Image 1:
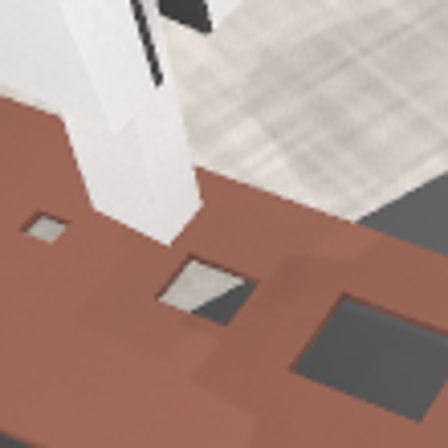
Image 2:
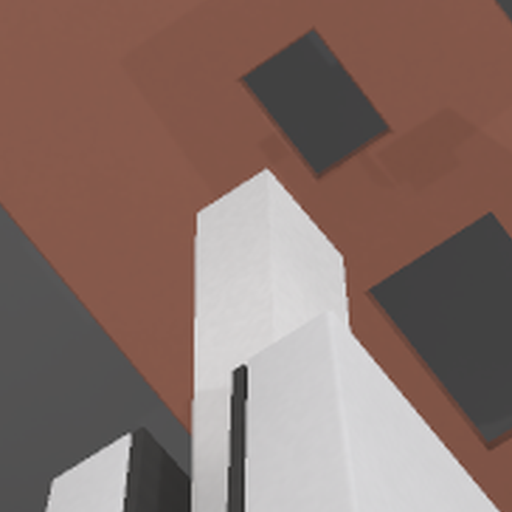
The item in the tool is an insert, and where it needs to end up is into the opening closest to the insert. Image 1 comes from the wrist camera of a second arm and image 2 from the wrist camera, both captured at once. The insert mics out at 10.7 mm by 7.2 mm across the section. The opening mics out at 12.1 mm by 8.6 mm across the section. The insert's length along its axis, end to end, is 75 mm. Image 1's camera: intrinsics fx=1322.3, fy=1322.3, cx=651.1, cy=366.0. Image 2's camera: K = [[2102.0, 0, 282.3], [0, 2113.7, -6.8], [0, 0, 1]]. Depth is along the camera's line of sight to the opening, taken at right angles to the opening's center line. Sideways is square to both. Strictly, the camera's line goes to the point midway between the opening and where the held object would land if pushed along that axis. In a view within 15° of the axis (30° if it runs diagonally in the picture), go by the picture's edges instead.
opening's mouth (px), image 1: (206, 288)
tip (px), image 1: (148, 207)
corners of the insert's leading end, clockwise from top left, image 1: (129, 169), (202, 205), (168, 245), (93, 208)
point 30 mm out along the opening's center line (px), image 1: (140, 138)
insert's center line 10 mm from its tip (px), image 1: (134, 157)
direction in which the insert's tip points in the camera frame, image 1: [-0.16, 0.49, 0.86]
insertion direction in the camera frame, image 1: [-0.01, 0.56, 0.83]
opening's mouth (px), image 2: (314, 107)
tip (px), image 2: (270, 235)
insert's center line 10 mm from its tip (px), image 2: (273, 305)
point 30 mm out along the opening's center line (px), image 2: (294, 248)
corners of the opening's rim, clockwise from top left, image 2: (238, 81), (313, 30), (391, 132), (316, 181)
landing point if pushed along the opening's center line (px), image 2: (287, 135)
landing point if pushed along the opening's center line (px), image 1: (196, 310)
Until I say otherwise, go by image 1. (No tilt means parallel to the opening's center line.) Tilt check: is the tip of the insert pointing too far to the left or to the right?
left
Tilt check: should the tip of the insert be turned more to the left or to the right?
right
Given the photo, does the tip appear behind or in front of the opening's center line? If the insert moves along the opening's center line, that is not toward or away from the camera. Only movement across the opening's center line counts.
in front
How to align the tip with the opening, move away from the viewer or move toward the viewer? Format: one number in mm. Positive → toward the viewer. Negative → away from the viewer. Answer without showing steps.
-2.9
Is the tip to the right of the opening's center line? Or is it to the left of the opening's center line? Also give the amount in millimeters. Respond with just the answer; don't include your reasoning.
2.5 mm left
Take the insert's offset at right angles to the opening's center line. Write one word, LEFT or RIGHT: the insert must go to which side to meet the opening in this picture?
RIGHT
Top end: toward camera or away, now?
toward
